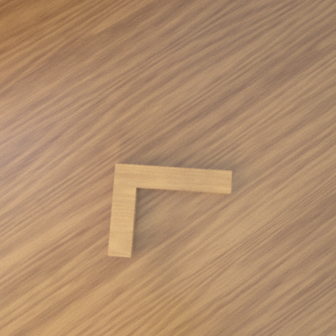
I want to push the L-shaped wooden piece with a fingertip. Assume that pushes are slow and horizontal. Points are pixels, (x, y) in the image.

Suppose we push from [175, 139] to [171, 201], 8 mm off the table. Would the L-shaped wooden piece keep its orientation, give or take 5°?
No.
